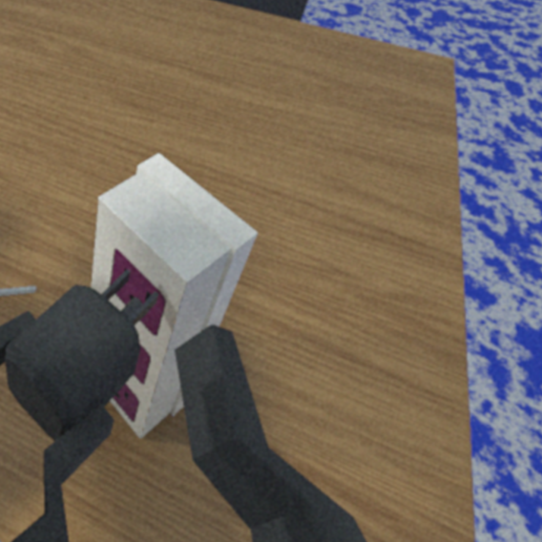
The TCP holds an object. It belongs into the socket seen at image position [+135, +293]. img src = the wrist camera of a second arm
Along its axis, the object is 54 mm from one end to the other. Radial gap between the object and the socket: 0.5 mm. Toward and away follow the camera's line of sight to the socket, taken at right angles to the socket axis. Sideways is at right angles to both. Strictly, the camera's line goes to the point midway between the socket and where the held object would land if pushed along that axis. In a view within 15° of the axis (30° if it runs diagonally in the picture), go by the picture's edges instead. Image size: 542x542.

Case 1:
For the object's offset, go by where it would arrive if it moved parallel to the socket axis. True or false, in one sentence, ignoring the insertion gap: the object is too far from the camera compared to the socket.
False, it is not too far from the camera.

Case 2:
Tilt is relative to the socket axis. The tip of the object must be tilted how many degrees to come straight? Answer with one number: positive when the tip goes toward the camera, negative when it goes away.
+3°

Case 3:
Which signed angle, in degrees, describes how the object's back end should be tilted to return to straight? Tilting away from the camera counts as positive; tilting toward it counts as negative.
+3°

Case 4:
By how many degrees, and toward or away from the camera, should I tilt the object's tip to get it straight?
3 degrees, toward the camera.

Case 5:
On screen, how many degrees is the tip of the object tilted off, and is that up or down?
7°, up
